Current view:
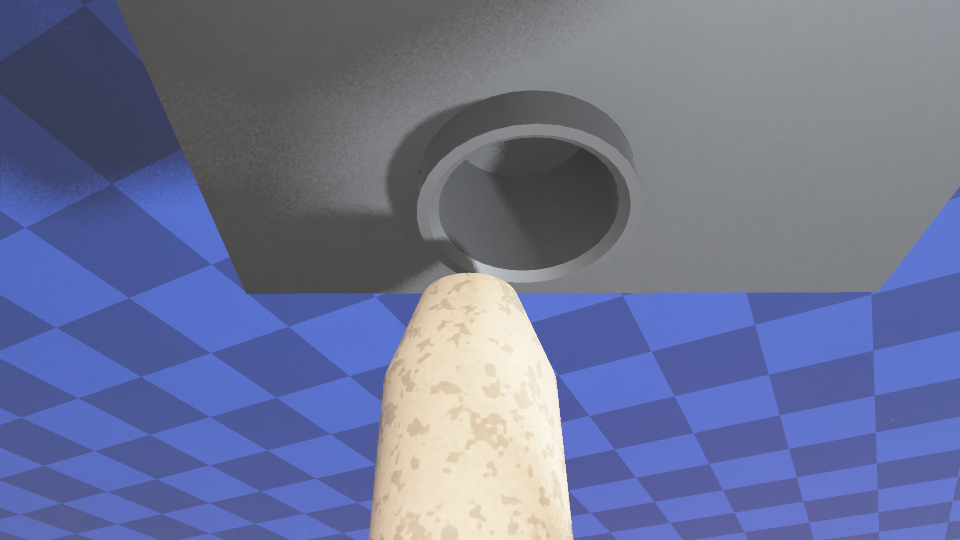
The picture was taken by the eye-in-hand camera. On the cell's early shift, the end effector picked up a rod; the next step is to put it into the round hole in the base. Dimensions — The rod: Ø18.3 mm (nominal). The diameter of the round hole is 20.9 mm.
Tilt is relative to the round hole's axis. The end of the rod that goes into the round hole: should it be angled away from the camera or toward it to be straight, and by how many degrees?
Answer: Away from the camera, 1.9°
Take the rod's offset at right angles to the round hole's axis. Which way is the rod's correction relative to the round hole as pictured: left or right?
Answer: Right
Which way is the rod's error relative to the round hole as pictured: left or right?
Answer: Left
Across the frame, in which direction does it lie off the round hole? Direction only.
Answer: left
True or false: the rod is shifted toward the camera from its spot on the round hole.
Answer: False
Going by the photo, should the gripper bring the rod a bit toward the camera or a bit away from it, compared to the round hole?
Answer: A bit toward the camera, 8 mm.
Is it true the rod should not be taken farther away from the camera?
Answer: Yes
